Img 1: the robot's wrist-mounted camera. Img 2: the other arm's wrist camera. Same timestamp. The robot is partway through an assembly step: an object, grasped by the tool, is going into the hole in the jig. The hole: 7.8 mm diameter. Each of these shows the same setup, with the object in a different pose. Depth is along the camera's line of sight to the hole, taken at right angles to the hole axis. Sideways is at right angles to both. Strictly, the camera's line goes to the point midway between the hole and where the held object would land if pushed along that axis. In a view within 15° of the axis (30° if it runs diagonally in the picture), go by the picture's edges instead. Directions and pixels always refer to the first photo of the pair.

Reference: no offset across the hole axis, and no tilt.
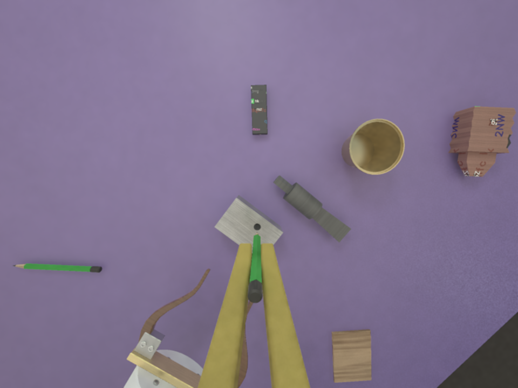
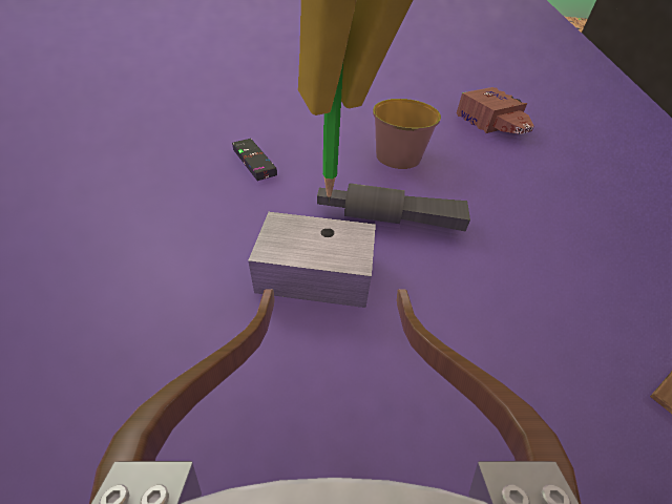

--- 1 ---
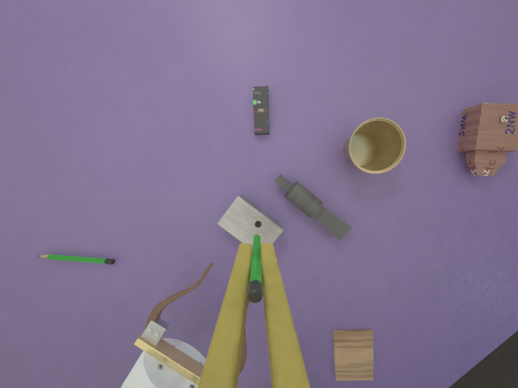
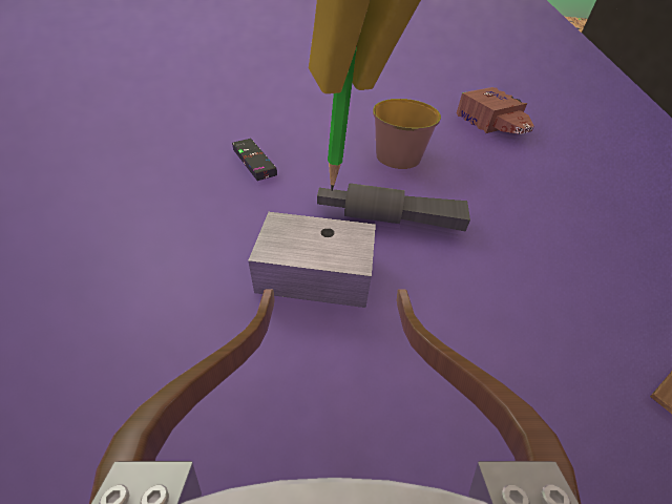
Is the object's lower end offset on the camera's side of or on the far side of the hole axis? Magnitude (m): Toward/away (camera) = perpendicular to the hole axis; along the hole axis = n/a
far side, 0.0007 m
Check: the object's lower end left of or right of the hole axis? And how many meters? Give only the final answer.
right, 0.0011 m
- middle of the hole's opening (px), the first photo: (258, 224)
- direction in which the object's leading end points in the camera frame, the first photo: [0.00, -0.11, 0.99]

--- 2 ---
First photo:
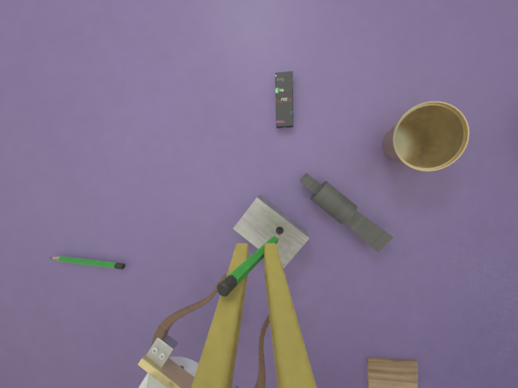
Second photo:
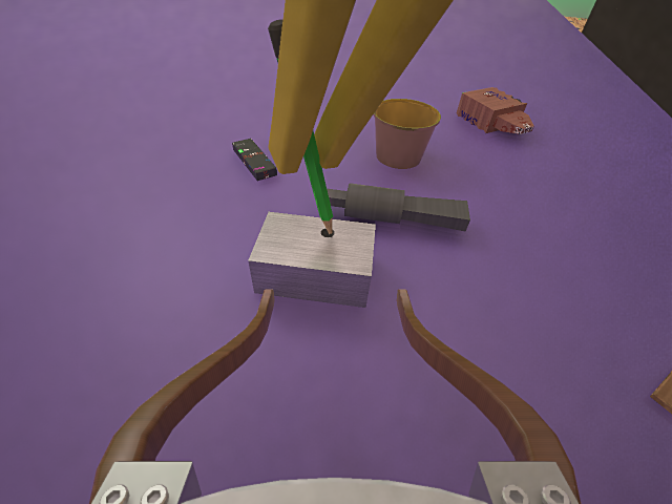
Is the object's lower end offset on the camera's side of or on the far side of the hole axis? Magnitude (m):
far side, 0.0044 m
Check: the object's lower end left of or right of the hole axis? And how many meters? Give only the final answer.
right, 0.0008 m
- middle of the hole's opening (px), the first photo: (279, 230)
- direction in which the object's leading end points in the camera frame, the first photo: [0.36, -0.08, 0.93]

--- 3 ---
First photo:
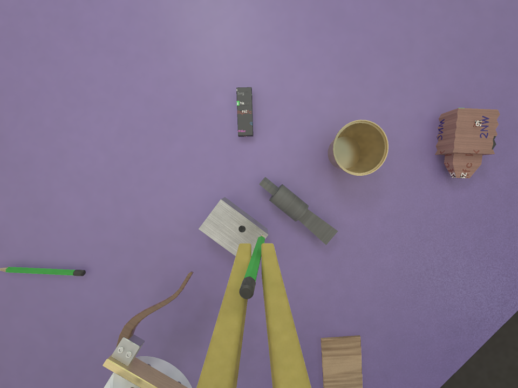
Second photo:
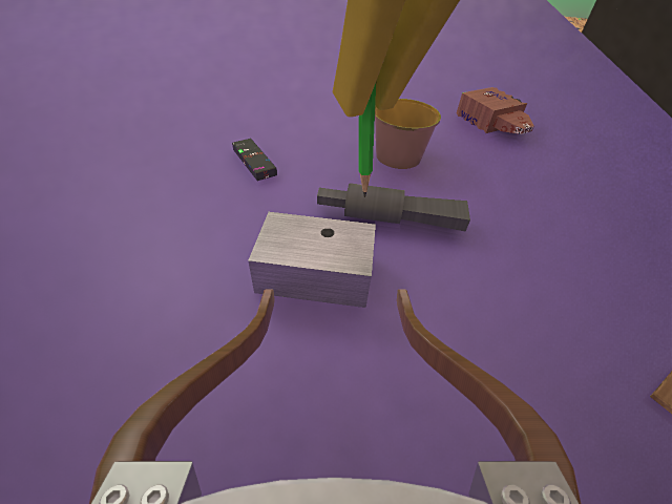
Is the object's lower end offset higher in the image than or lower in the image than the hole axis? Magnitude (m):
lower, 0.0013 m
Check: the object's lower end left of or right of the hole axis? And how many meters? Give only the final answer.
right, 0.0218 m
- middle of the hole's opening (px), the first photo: (242, 229)
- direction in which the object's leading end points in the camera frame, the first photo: [0.09, -0.07, 0.99]

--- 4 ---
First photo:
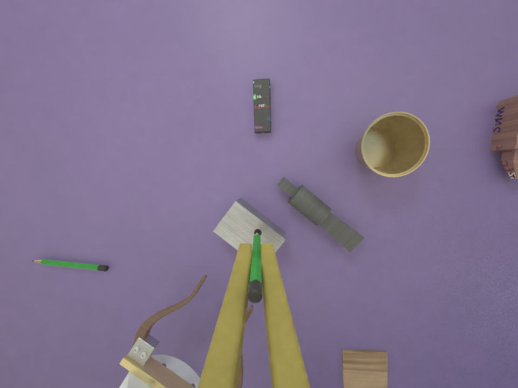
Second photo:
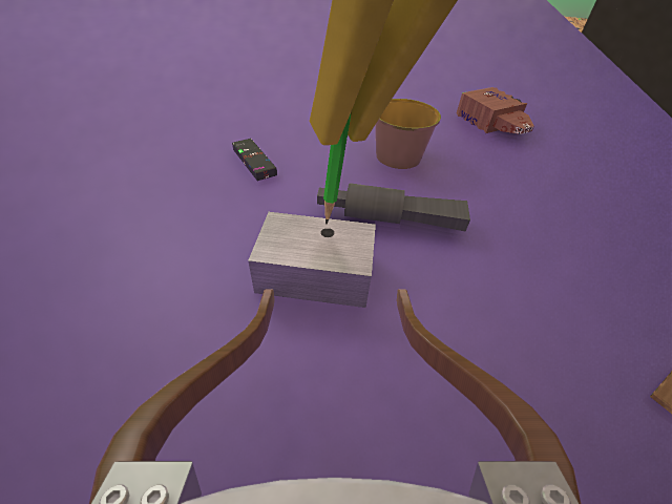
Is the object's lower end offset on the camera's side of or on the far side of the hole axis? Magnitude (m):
camera's side, 0.0014 m
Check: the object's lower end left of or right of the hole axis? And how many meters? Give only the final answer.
left, 0.0006 m
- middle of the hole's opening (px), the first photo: (257, 232)
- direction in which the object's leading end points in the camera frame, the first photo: [0.00, -0.11, 0.99]

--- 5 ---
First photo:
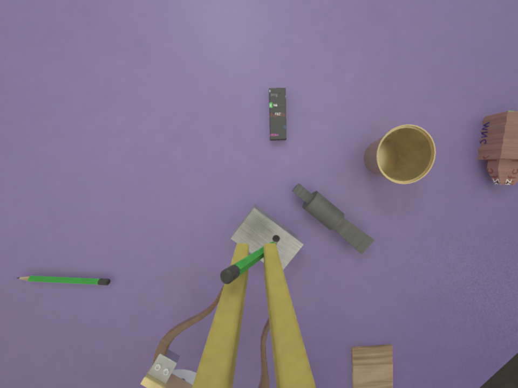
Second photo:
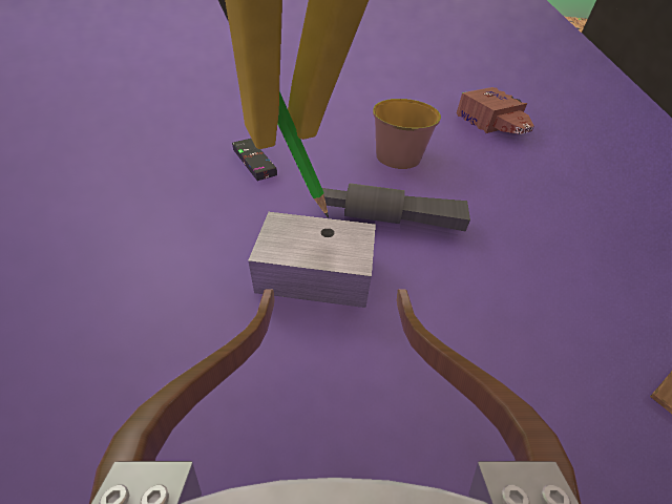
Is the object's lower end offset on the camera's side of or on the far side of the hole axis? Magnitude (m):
0.0000 m
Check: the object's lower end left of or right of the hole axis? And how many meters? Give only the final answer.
0.0000 m
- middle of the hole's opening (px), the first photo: (276, 238)
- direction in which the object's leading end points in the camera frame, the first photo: [0.32, 0.06, 0.95]
